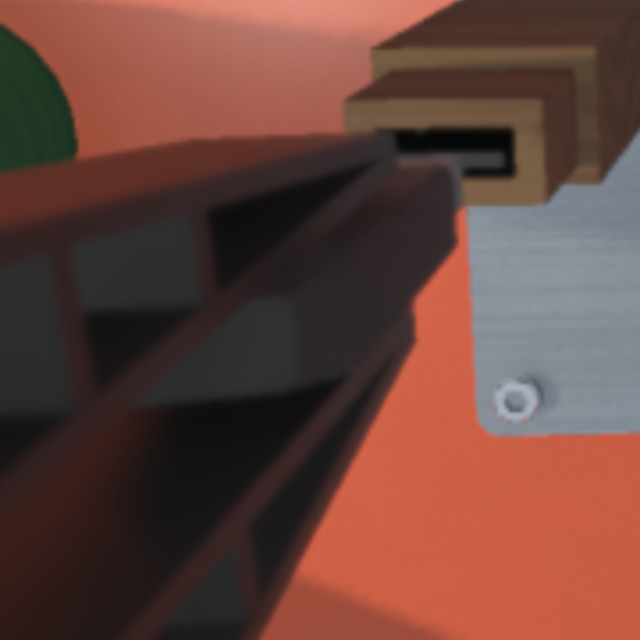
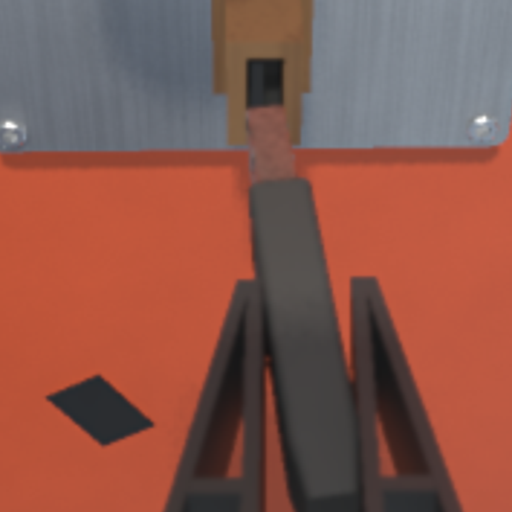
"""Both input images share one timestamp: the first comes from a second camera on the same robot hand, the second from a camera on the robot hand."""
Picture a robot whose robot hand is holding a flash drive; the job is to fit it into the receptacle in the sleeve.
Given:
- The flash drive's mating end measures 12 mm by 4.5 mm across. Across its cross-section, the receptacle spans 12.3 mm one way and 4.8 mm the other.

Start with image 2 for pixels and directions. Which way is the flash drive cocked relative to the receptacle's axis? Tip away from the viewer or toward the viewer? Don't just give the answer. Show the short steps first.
Tip at [266, 139]
30 mm back along its center line: [303, 353]
If it were straight, that would be at [273, 334]
The difference has a component of 23.7 px away from the viewer
At about 6.2 px/mm, that's 23.7 / 6.2 = 3.8 mm
Its back end leans asin(3.8 / 30) = 7° that way, so its tip points toward the viewer
Answer: toward

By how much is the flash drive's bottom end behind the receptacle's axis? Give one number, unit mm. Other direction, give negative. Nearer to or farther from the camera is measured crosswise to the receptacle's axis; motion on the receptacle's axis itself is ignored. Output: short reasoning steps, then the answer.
Image 2: tip at [266, 139], receptacle at [264, 95]
Image 1: tip at [386, 187], receptacle at [445, 153]
Let g be the gap along the axis, d the offset away from image 2's camera, and s the offset to the right in image 2
s ≈ -0.1 mm
In image 2 it looks 5.3 mm out along the axis: 0.64 g + 0.77 d = 5.3
In image 1 it looks 5.1 mm out along the axis: 0.38 g - 0.72 d - 0.58 s = 5.1
Solving: g = 10.2 mm, d = -1.6 mm
Answer: -1.6

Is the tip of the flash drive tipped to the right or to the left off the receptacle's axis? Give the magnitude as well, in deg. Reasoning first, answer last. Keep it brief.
Tip at [266, 139]
30 mm back along its center line: [303, 353]
If it were straight, that would be at [273, 334]
The difference has a component of 29.2 px to the right
At about 9.57 px/mm, that's 29.2 / 9.57 = 3.1 mm
Its back end leans asin(3.1 / 30) = 6° that way, so its tip points to the left
Answer: 6° left
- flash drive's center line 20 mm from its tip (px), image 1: [324, 239]
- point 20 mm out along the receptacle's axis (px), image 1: [364, 223]
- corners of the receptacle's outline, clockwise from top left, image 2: [245, 57], [284, 57], [282, 131], [245, 132]
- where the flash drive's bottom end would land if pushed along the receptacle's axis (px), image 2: [263, 85]
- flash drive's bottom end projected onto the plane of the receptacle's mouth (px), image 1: [426, 154]
